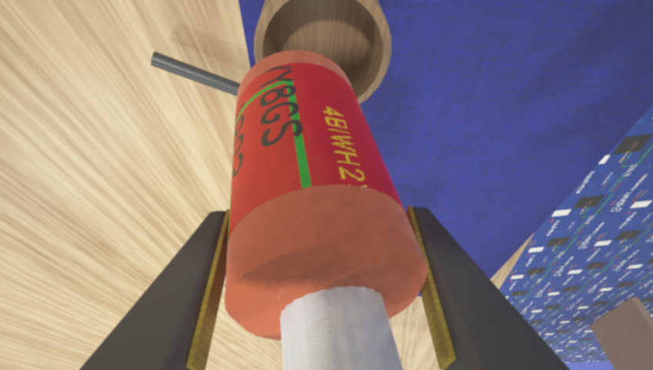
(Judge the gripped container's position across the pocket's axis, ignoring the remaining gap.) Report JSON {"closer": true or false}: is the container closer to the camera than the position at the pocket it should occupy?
{"closer": false}
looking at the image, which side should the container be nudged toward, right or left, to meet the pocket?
right
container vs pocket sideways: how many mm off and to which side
7.6 mm, left
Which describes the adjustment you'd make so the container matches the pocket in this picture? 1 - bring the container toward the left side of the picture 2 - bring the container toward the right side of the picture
2
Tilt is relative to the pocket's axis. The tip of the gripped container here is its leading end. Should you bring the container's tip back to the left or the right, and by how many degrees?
The right, 8°
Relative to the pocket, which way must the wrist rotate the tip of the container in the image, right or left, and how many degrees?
Right, 8 degrees
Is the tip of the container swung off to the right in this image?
No.
